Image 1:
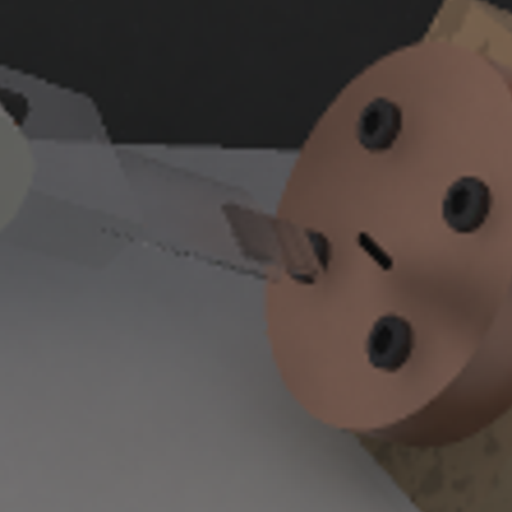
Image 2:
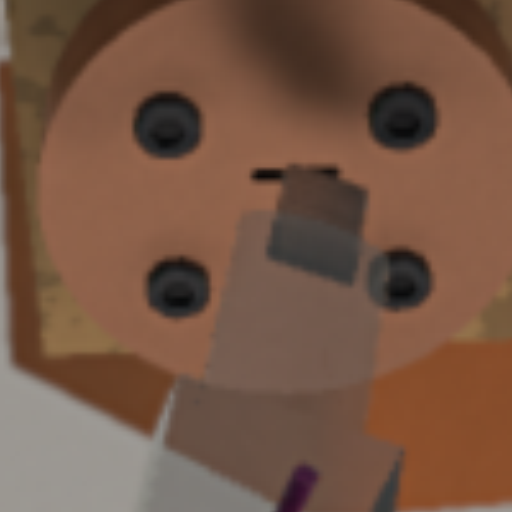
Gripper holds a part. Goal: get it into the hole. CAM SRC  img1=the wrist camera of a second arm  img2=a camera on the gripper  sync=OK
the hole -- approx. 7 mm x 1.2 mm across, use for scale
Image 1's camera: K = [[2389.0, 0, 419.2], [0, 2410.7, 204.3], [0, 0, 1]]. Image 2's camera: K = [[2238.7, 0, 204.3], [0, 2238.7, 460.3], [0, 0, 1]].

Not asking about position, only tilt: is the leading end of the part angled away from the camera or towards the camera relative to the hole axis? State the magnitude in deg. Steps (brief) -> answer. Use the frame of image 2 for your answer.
If it were straight, the part would be seen about 34° from end-on
It's seen about 37° from end-on
Its tail end leans 37 - 34 = 3° away from the camera, so its leading end points towards the camera
Answer: towards, 3°

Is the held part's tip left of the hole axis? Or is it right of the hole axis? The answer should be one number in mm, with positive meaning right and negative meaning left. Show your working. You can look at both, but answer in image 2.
Leading end at x=327, y=180, hole at x=295, y=174
Gap along the axis ≈ 5.2 mm
Pushed straight in, it lands at x=324, y=141
Its miss has a component of 30.5 px right
Scale that way ≈ 12.99 px/mm
Offset = 30.5 / 12.99 = 2.3 mm
Answer: 2.3

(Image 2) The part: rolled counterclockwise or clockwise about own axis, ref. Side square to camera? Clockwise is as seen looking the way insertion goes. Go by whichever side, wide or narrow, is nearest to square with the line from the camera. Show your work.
Across its leading end, its midline runs from x=285, y=165 to x=368, y=194
Square to the camera, that would run from x=283, y=172 to x=370, y=188
So it's rolled about 10° clockwise
Answer: clockwise

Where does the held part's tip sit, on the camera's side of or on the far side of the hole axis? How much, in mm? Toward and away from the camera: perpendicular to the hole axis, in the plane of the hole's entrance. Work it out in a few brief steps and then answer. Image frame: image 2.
Image 2: leading end at x=327, y=180, hole at x=295, y=174
Image 1: leading end at x=309, y=252, hole at x=374, y=251
Let g be the gap along the axis, d the offset away from image 2's camera, and s the offset to the right in image 2
s ≈ 2.3 mm
In image 2 it looks 0.6 mm out along the axis: 0.56 g + 0.83 d - 0.01 s = 0.6
In image 1 it looks 6.0 mm out along the axis: 0.79 g - 0.15 d + 0.59 s = 6.0
Solving: g = 5.3 mm, d = -2.8 mm
Answer: camera's side, 2.8 mm

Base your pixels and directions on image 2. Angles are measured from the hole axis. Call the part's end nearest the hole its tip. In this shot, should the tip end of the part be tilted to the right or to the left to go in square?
It should be tilted to the left.

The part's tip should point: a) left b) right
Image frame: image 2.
a

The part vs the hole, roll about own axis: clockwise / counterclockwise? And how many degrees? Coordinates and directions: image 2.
clockwise, 19°

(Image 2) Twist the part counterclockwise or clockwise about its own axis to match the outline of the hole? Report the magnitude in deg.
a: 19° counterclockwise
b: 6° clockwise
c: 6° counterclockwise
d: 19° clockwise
a
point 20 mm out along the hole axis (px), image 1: x=213, y=196
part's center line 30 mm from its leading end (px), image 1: x=85, y=179
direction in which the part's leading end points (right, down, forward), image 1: [0.63, 0.23, 0.74]
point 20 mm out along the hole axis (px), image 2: x=305, y=333
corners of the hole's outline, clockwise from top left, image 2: x=251, y=169, x=339, y=166, x=340, y=179, x=252, y=182
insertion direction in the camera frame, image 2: [0.00, -0.66, 0.75]
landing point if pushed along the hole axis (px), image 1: x=350, y=265
